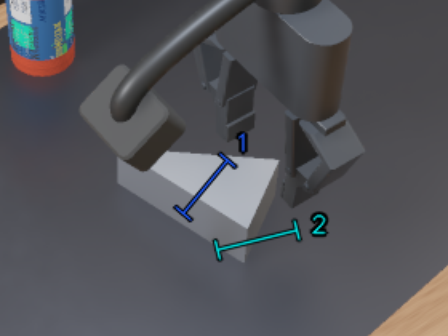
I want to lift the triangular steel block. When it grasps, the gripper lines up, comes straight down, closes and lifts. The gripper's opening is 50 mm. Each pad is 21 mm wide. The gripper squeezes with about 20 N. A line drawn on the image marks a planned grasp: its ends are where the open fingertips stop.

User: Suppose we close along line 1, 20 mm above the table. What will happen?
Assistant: It's held firmly, and lifts cleanly.
